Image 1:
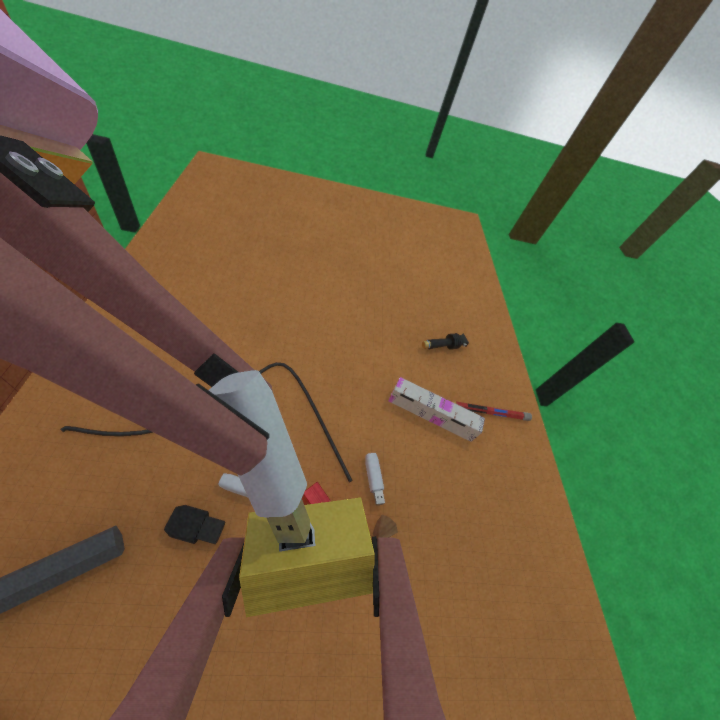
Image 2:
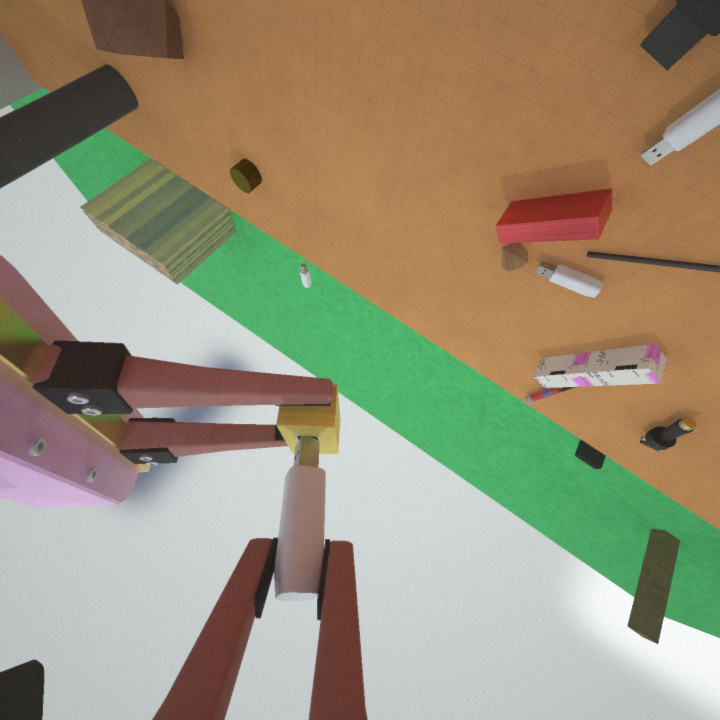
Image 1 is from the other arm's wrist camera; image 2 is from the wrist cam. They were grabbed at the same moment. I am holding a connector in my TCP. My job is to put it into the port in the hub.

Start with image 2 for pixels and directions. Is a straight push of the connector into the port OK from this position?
Not yet. Tilt the connector's back end 2 degrees left and 15 degrees to the far side, pivoting on its tip. Twist it 22 degrees counterclockwise, as seen from its back end. Then guide it straight in.
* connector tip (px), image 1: (296, 531)
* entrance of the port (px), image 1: (297, 534)
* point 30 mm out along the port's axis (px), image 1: (290, 445)
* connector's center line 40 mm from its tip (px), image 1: (244, 407)
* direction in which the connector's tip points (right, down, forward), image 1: [0.24, 0.91, 0.35]
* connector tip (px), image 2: (307, 442)
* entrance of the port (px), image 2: (308, 439)
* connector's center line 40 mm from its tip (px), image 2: (298, 567)
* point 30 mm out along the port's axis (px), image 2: (298, 530)
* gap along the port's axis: 1.2 mm
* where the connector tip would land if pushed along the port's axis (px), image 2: (308, 439)
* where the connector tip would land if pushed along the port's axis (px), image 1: (296, 534)

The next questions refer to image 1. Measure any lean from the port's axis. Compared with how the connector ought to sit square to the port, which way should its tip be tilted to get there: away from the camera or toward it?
Away from the camera
